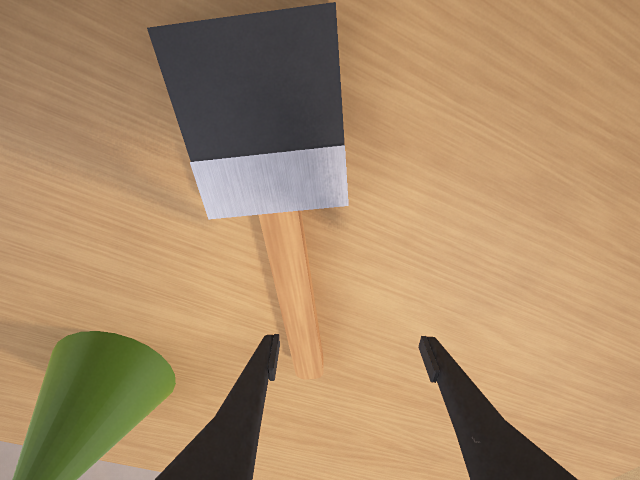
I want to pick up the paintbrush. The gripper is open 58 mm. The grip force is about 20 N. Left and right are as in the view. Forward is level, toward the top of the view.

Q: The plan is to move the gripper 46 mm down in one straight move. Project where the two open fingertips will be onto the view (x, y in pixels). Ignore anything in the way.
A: (290, 272) and (395, 274)

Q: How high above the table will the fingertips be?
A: 1 mm

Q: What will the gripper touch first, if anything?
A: The paintbrush

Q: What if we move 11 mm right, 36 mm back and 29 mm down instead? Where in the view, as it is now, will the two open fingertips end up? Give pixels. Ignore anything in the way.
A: (310, 342) and (413, 343)

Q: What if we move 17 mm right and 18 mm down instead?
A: (319, 308) and (443, 310)

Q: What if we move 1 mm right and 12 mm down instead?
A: (286, 318) and (414, 320)

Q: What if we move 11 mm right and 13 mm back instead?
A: (307, 359) and (440, 360)
